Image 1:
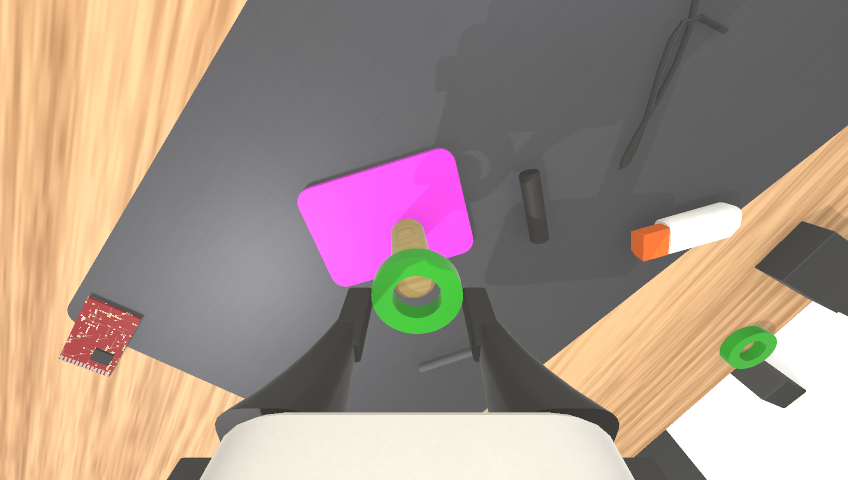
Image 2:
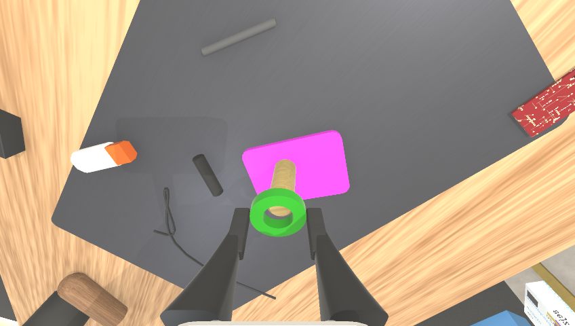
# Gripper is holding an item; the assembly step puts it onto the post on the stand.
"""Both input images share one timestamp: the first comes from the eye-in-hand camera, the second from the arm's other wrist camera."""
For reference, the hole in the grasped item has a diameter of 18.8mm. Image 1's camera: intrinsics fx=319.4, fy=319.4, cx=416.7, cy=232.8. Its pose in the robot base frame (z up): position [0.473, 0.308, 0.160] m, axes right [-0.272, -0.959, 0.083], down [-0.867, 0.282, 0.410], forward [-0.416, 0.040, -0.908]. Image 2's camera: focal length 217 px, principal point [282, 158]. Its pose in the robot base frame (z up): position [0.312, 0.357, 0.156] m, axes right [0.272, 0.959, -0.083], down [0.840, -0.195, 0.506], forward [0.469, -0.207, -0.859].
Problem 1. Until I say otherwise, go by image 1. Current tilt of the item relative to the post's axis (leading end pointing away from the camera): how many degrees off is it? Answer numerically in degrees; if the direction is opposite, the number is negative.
1
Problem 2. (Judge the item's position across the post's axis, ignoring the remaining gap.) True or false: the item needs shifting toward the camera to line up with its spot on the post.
True
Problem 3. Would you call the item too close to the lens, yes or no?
No
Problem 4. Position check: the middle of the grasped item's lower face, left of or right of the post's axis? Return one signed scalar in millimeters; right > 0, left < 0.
0.8
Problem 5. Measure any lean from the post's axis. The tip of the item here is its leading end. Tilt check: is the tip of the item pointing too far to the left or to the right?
right
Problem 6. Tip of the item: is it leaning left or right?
Right.
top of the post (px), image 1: [414, 282]
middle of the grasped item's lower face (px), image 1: [417, 286]
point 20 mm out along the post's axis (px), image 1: [418, 315]
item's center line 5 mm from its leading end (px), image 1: [417, 294]
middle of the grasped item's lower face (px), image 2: [278, 209]
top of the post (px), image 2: [280, 208]
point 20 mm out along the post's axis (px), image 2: [276, 233]
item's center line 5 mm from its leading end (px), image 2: [278, 214]
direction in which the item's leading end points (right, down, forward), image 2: [0.00, -0.51, 0.86]
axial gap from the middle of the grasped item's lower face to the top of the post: 1.5 mm
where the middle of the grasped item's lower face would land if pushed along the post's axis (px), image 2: [278, 207]
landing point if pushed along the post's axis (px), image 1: [416, 284]
